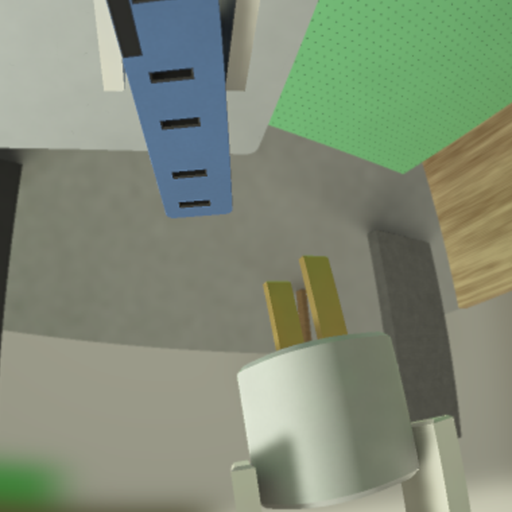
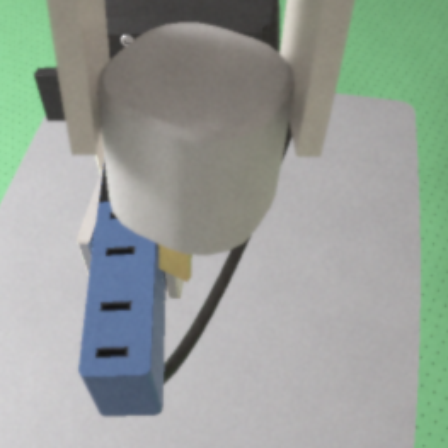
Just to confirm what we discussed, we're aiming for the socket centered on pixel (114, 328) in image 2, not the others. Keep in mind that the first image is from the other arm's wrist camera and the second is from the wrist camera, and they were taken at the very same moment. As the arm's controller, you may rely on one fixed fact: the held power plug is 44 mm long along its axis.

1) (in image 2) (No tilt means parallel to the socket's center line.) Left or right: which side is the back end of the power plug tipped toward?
Right
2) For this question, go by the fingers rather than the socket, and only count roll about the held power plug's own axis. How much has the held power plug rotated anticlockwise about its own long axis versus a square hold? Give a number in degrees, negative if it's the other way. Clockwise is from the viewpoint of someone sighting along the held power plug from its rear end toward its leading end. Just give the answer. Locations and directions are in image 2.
-30
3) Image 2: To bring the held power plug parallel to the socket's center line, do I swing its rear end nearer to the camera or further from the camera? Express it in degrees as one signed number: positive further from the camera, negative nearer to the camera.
4
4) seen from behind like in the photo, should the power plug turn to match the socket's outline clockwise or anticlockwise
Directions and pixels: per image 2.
anticlockwise
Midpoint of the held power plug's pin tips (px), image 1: (294, 269)
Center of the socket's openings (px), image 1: (192, 189)
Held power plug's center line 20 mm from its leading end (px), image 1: (315, 366)
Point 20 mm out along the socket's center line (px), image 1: (195, 270)
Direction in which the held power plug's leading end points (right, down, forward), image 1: [-0.11, -0.85, 0.52]
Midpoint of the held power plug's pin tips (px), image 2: (191, 251)
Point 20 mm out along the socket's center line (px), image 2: (95, 276)
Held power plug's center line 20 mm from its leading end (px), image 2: (193, 183)
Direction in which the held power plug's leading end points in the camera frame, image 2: [0.00, 0.58, 0.81]
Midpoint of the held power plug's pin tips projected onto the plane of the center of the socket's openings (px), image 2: (200, 314)
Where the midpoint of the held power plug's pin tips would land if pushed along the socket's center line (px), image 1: (279, 175)
